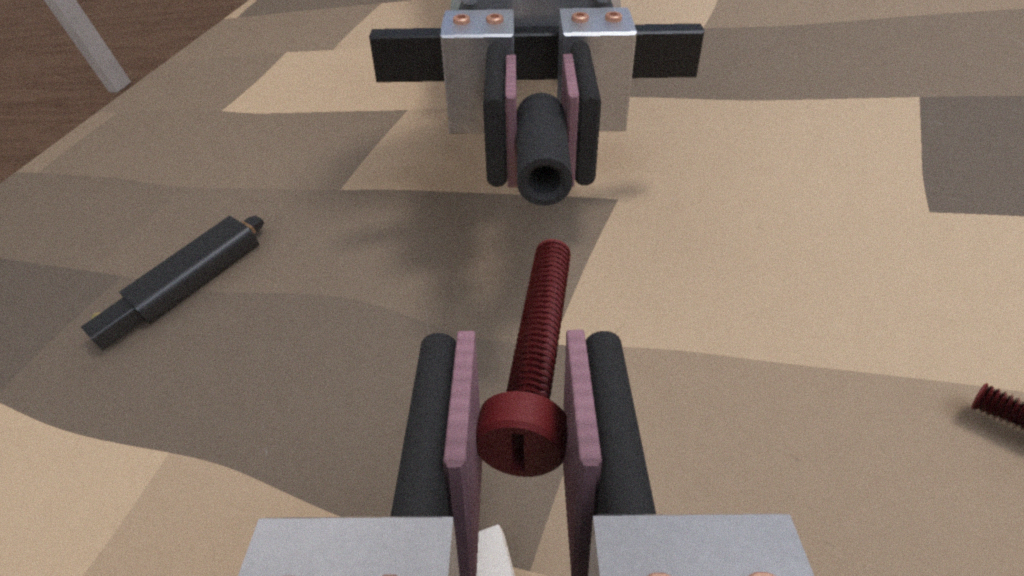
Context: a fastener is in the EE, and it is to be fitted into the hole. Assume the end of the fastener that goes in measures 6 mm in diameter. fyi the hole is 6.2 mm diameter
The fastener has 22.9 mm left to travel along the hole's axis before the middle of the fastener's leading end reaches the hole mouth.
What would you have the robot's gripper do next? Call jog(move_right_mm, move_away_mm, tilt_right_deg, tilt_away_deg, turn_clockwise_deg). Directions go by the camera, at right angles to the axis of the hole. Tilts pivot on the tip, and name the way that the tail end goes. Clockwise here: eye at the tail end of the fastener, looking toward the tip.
jog(-0.6, 1.3, 9, 0, 0)
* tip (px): (553, 252)
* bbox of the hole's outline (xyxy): [528, 168, 561, 196]
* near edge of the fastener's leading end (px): (552, 238)
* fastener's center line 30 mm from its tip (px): (528, 395)
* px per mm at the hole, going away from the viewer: 4.5
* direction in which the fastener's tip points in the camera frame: [0.15, -0.66, 0.73]
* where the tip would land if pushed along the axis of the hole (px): (547, 176)
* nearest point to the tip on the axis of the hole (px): (549, 258)
